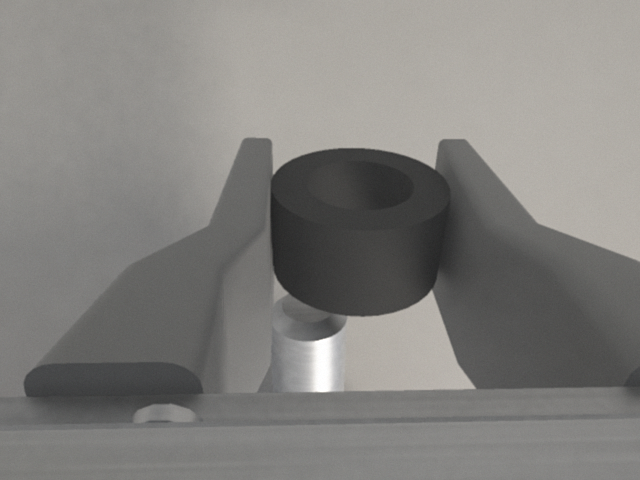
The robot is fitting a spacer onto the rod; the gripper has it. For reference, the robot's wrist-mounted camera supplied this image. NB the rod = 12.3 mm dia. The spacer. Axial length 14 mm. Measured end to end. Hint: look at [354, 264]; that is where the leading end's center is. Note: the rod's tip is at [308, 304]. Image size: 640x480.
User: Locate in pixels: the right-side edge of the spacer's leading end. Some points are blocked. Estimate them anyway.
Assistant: [436, 267]
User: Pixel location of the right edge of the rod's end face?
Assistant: [335, 305]
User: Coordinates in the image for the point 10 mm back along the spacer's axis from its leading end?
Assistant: [358, 206]
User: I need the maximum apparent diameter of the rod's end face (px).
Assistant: 53
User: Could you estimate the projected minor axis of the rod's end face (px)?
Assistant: 34
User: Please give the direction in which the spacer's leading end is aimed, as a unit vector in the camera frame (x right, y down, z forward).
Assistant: [-0.02, 0.84, 0.53]
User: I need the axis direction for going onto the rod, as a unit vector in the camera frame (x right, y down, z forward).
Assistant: [-0.01, 0.84, 0.54]
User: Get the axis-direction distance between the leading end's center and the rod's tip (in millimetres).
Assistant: 7.6
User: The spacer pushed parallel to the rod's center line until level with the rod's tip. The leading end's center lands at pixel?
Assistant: [352, 304]
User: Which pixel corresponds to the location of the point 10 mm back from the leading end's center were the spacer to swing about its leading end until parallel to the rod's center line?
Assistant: [357, 206]
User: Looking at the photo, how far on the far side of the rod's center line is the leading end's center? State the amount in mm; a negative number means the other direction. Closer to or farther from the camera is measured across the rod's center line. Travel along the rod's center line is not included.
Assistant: 0.4
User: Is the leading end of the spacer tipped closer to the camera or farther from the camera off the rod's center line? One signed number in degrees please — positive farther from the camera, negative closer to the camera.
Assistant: 0
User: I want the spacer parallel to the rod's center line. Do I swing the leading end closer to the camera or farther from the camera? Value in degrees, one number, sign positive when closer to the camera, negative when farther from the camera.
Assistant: 0
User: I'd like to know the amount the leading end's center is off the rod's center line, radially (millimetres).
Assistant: 6.9
